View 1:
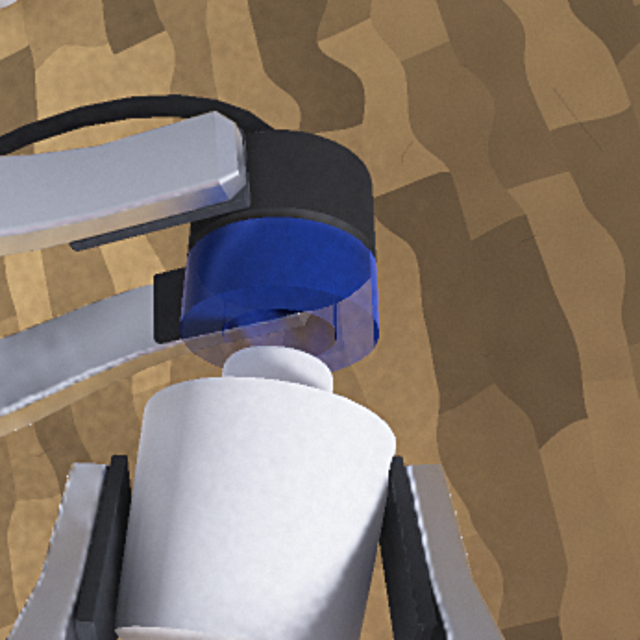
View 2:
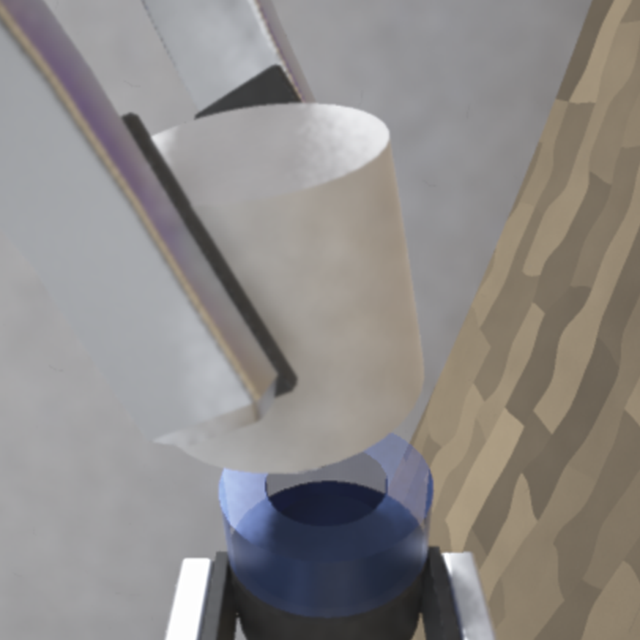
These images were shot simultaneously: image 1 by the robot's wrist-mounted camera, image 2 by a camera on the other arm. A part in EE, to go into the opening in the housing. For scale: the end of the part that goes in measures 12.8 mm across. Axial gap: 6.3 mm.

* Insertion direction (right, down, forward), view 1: [0.05, -0.78, 0.62]
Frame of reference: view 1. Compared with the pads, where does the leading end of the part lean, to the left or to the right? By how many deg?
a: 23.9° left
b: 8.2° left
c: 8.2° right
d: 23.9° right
c
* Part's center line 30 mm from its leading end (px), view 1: (237, 627)
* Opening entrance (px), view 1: (279, 336)
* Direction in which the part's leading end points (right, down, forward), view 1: [0.16, -0.74, 0.65]
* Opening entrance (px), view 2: (326, 482)
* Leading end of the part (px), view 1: (278, 372)
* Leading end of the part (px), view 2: (297, 434)
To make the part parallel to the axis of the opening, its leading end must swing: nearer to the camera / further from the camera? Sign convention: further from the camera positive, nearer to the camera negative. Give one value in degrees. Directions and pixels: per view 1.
-3.3
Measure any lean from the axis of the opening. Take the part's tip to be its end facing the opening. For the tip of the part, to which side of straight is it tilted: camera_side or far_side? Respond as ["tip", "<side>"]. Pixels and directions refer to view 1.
["tip", "far_side"]
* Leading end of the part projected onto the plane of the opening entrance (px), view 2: (300, 477)
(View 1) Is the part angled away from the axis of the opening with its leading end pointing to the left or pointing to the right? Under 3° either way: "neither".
Right
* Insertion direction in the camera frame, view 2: [0.03, 0.88, 0.47]
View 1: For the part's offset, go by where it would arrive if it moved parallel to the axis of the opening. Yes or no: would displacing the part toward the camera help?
No
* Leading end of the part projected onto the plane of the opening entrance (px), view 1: (280, 324)
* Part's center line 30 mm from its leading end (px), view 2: (254, 178)
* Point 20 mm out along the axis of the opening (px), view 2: (322, 329)
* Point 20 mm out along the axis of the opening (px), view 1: (273, 493)
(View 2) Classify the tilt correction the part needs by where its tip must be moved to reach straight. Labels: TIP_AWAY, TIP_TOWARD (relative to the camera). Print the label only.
TIP_TOWARD
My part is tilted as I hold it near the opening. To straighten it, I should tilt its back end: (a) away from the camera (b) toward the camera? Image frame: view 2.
a
